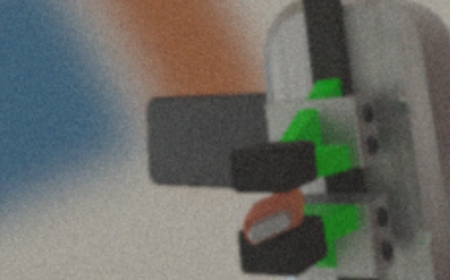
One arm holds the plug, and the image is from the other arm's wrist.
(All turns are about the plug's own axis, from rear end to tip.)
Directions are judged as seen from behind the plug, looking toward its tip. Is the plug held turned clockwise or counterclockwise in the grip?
clockwise
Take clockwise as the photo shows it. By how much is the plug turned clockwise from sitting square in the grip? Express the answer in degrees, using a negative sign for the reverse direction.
-19.6
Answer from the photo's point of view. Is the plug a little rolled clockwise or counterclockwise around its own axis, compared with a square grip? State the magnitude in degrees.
counterclockwise, 19.6 degrees
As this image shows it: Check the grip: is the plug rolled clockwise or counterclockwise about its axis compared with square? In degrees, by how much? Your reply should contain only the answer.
counterclockwise, 19.6 degrees
